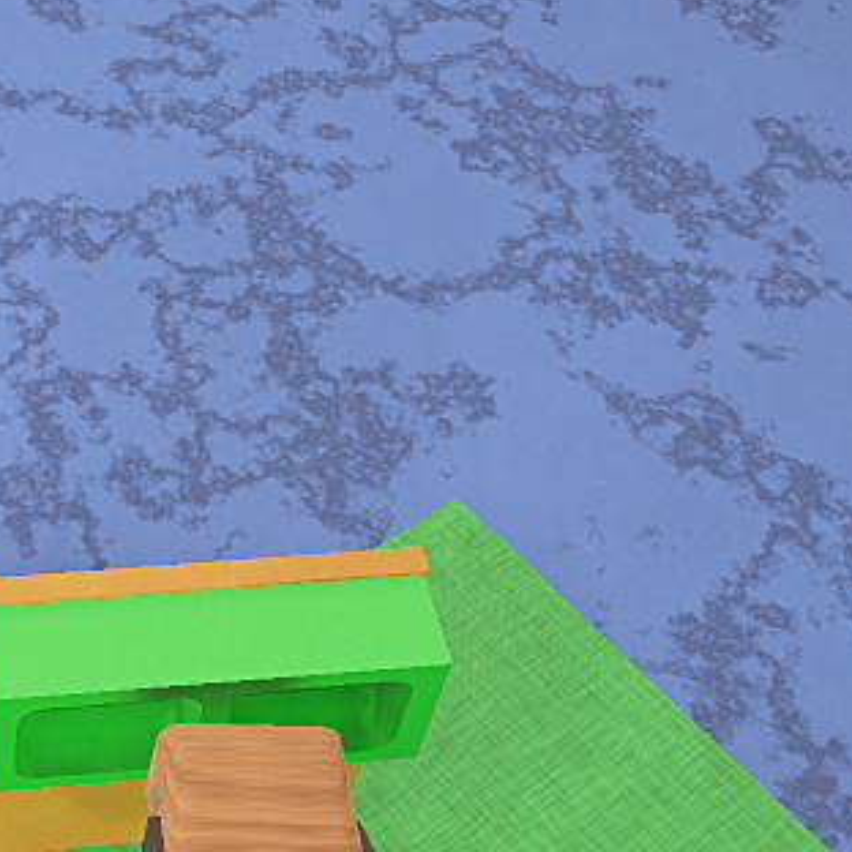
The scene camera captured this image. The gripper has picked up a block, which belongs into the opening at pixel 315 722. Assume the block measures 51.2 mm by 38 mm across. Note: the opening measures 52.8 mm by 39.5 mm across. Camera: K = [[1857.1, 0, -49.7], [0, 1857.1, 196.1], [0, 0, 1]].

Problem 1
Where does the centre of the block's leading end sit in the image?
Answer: [241, 762]
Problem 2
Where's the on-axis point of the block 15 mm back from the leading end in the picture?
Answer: [248, 810]
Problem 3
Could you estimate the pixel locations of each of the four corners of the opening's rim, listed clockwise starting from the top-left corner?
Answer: [234, 693], [417, 678], [391, 749], [217, 763]
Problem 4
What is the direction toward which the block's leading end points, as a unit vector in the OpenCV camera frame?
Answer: [-0.01, -0.66, 0.75]
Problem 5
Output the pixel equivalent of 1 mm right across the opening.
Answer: 3.5
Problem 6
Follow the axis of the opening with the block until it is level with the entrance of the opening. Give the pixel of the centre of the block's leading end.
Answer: [231, 720]
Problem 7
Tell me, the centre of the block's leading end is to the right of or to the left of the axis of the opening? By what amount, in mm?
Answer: 23.2 mm left
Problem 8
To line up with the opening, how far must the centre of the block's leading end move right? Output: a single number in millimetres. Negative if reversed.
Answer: 23.2
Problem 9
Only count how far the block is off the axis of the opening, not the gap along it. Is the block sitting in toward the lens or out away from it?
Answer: in
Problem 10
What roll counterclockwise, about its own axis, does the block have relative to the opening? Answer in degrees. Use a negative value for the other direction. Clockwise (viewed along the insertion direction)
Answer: -2.3
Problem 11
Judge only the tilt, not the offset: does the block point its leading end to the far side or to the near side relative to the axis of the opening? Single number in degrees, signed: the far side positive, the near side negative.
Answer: 4.6
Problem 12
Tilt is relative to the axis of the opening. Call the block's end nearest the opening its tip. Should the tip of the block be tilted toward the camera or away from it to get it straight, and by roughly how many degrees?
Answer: Toward the camera, 4.6°
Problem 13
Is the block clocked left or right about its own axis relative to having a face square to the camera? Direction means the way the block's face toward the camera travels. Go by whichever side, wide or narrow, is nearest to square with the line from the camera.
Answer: right
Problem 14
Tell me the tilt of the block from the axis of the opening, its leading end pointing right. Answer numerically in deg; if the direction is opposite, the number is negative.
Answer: 3.9
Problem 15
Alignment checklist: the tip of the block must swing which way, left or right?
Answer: left
